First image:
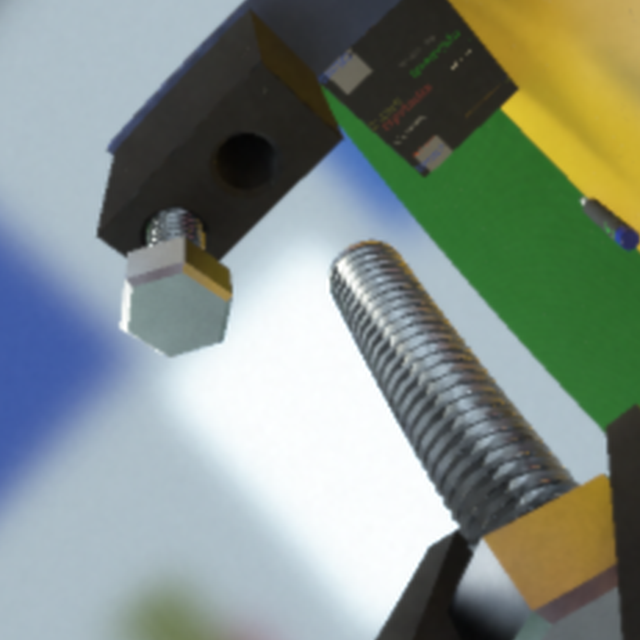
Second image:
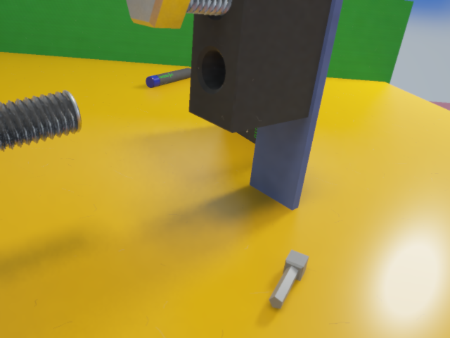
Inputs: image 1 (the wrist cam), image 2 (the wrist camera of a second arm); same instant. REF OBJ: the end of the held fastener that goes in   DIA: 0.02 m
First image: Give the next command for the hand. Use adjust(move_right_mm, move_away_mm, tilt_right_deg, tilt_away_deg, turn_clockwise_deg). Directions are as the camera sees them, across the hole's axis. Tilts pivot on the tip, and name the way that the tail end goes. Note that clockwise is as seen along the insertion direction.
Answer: adjust(-23.2, -2.6, -4, 4, 0)
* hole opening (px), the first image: (246, 164)
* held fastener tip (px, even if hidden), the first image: (365, 274)
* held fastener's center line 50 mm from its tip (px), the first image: (450, 409)
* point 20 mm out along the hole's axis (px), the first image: (251, 195)
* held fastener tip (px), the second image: (72, 111)
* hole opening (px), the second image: (210, 70)
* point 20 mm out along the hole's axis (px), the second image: (178, 72)
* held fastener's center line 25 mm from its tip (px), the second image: (12, 124)
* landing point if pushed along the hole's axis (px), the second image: (192, 97)
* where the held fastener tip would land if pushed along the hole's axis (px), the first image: (317, 153)

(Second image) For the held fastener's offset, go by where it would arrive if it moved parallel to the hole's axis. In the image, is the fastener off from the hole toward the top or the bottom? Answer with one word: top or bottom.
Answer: bottom

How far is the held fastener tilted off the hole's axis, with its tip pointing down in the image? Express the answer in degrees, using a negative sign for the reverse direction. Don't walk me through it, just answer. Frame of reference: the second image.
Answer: -6
